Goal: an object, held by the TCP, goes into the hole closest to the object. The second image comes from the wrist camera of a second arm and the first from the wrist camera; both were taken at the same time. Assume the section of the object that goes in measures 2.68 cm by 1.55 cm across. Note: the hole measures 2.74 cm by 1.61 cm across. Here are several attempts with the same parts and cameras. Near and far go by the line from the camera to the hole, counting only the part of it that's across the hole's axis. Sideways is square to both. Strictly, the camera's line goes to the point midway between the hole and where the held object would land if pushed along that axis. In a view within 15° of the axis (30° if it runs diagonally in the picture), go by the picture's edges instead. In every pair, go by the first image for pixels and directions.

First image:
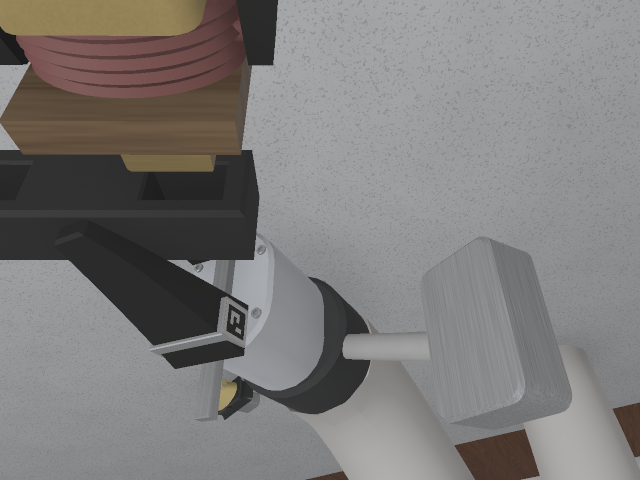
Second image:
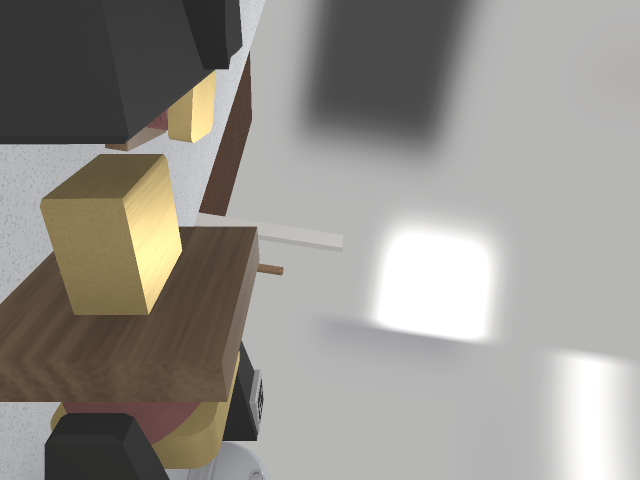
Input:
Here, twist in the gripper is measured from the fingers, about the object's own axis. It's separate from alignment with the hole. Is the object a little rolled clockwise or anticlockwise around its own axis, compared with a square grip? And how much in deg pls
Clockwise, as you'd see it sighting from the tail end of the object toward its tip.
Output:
0.0 degrees
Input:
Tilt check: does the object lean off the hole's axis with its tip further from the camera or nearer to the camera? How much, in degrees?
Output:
0.0 degrees
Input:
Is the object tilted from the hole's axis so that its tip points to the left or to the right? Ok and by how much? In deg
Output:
0.0 degrees
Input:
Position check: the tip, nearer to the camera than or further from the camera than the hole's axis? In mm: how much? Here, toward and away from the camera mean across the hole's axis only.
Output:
0.0 mm
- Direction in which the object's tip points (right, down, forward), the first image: [-0.01, 0.56, 0.83]
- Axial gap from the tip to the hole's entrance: 12.4 mm

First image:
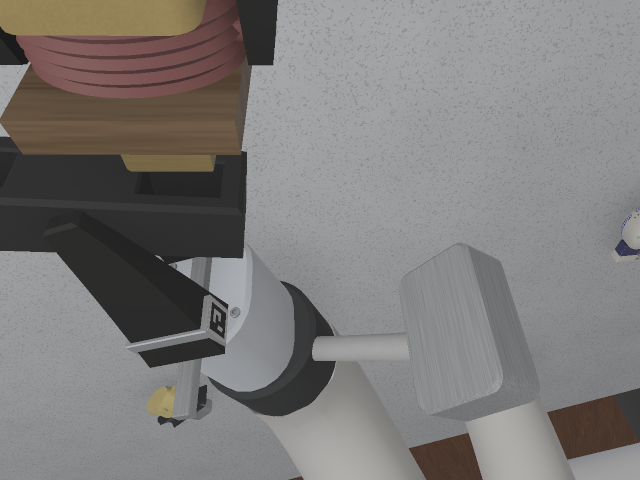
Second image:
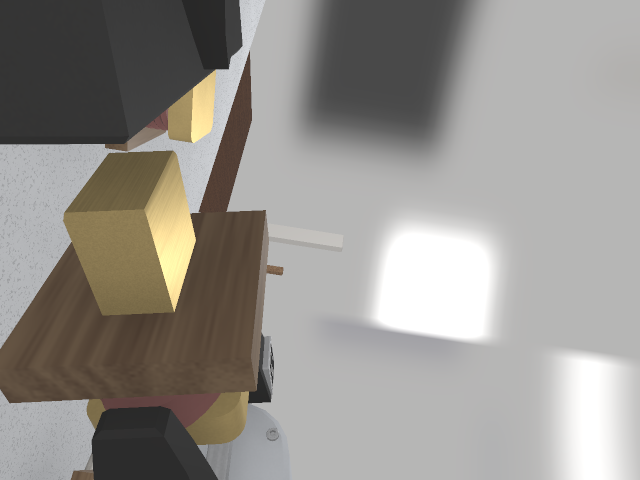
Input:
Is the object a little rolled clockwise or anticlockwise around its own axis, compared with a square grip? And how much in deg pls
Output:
0.0 degrees
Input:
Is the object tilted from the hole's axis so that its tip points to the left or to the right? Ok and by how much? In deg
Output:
Right, 7.3 degrees
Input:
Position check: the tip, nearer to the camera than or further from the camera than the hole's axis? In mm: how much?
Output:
Nearer, 2.7 mm
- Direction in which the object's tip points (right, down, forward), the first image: [-0.01, 0.56, 0.83]
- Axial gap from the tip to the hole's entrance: 13.5 mm

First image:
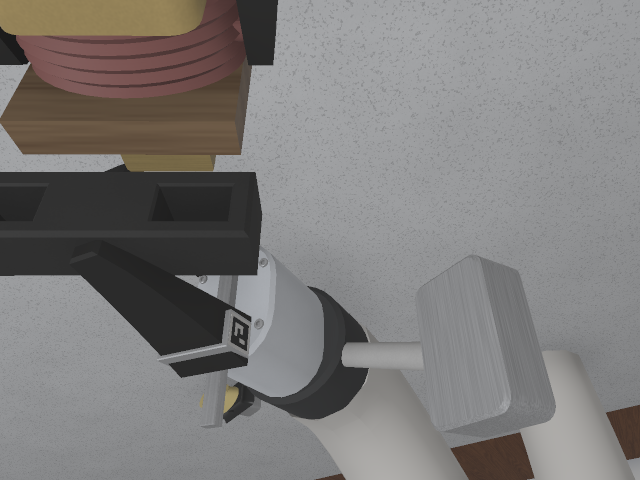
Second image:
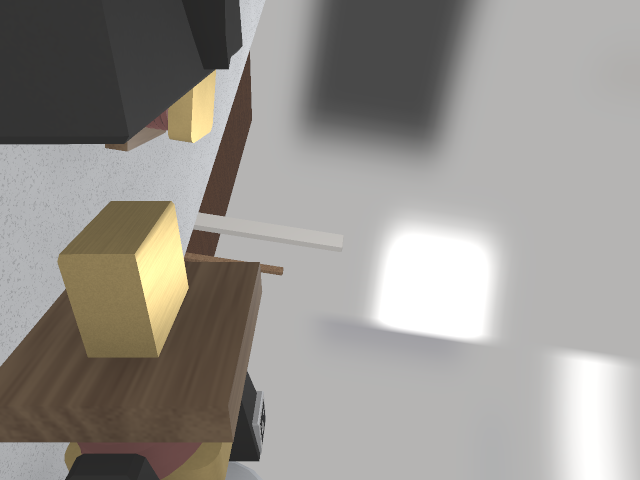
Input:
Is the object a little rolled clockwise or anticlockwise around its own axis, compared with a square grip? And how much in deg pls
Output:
0.0 degrees
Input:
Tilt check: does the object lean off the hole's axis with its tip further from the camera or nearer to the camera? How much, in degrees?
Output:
Further, 0.1 degrees
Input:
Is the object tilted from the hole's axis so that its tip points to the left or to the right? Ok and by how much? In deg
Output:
0.0 degrees
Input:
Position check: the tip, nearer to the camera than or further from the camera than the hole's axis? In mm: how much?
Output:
0.0 mm
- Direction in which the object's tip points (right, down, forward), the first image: [-0.01, 0.56, 0.83]
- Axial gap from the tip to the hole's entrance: 24.2 mm

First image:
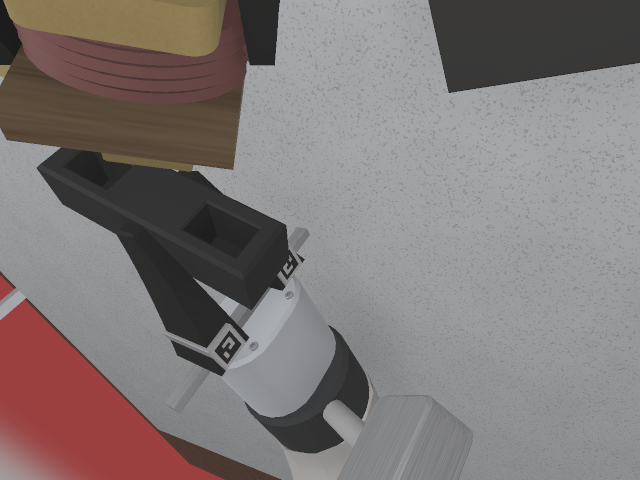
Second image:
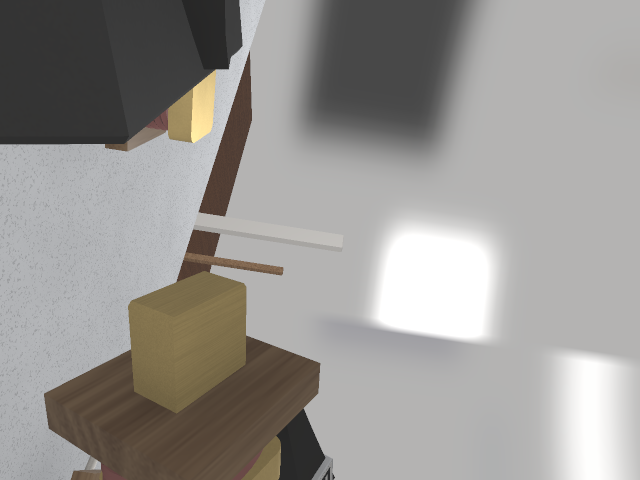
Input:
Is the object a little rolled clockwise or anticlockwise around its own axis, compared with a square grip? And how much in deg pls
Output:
Clockwise, 0.3 degrees
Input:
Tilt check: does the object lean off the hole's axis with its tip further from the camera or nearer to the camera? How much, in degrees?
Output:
Further, 6.9 degrees
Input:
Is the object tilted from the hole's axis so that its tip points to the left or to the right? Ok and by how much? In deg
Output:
Left, 9.5 degrees
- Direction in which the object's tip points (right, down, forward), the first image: [-0.20, 0.51, 0.84]
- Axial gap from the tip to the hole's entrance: 48.7 mm

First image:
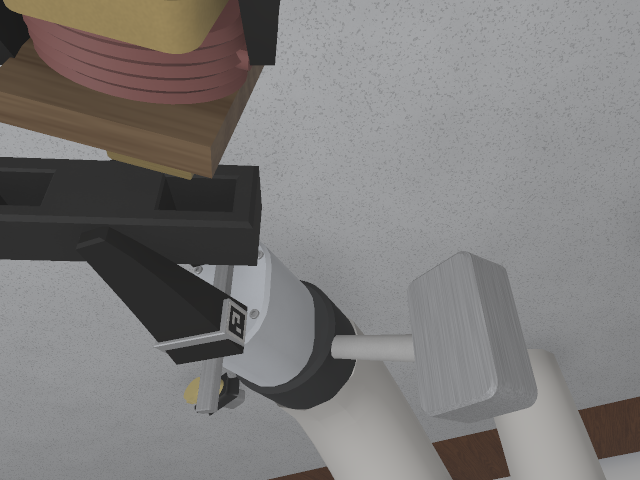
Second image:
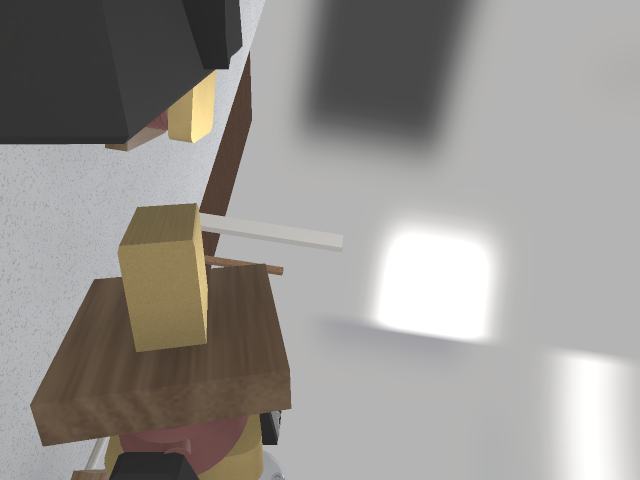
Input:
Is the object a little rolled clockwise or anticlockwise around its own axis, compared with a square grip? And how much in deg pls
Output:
Clockwise, 12.0 degrees
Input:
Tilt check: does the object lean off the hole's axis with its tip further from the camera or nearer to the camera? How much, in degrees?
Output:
Further, 2.2 degrees
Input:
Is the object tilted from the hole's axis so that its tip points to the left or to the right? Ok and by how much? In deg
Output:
Left, 5.5 degrees
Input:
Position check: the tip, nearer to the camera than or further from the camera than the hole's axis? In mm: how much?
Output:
Nearer, 3.6 mm
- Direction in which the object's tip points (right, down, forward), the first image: [-0.16, 0.55, 0.82]
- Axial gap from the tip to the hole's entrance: 27.0 mm
